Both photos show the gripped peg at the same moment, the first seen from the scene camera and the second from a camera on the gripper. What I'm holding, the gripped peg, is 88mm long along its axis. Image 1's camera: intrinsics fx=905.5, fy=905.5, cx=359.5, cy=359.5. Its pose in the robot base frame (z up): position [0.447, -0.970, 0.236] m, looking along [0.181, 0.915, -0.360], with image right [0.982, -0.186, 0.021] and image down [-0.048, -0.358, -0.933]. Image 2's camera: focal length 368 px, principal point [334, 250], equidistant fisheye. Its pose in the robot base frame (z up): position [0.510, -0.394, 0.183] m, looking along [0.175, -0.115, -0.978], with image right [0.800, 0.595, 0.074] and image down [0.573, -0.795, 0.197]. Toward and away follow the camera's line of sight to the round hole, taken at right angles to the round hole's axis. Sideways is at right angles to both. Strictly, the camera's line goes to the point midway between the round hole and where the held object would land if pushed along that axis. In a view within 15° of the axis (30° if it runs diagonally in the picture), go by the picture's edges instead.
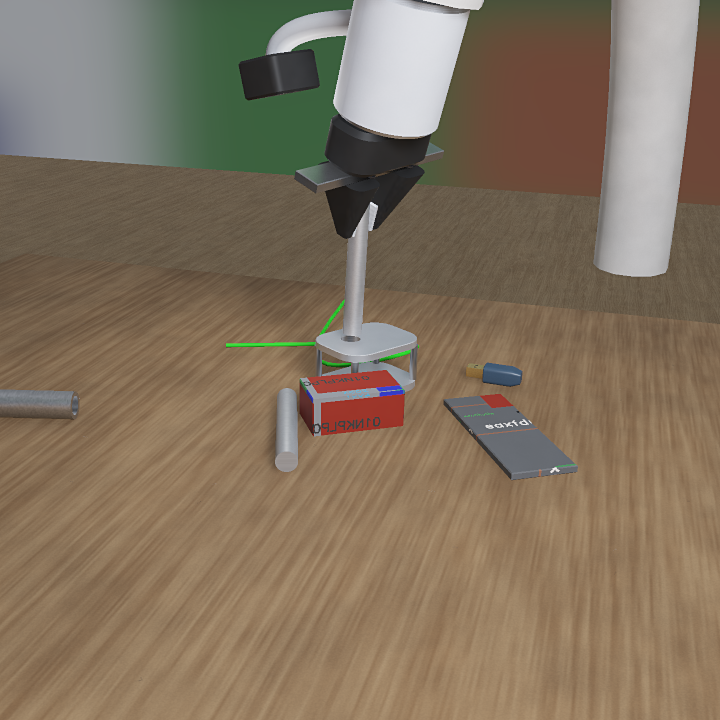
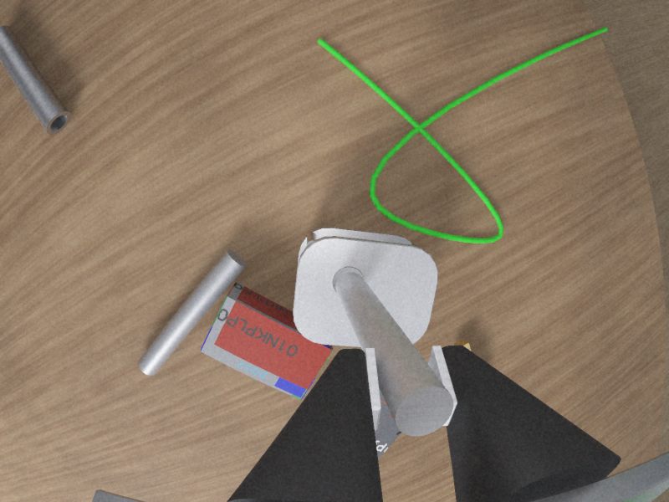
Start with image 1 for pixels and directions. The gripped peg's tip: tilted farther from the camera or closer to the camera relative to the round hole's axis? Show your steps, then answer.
If it were straight, the gripped peg would be seen about 71° from end-on
It's seen about 73° from end-on
Its tail end leans 73 - 71 = 2° farther from the camera, so its tip points closer to the camera
Final answer: closer
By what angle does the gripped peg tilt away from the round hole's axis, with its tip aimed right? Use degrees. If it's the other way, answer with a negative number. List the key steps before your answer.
Tip at [351, 332]
50 mm back along its center line: [356, 258]
If it were straight, that would be at [353, 258]
The difference has a component of 3.3 px right
At about 1.57 px/mm, that's 3.3 / 1.57 = 2.1 mm
Its tail end leans asin(2.1 / 50) = 2° that way, so its tip points left
Final answer: -2
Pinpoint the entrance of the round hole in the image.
[350, 338]
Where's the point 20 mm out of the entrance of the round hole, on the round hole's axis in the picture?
[351, 309]
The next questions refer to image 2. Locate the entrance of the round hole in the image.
[348, 282]
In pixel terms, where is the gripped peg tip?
[350, 286]
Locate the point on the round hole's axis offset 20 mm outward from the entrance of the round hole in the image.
[354, 297]
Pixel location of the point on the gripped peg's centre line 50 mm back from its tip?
[380, 336]
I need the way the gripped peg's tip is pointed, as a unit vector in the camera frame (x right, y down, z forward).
[-0.13, -0.20, 0.97]
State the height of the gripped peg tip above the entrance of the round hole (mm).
3.9 mm
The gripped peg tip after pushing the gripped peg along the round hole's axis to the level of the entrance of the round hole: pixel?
[349, 284]
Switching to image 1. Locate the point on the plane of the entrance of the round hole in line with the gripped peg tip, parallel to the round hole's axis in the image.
[351, 338]
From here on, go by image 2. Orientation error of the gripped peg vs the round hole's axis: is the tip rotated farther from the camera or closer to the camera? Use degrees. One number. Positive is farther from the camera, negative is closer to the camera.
-1
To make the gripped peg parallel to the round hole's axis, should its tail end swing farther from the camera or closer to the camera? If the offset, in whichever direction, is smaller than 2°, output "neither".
neither
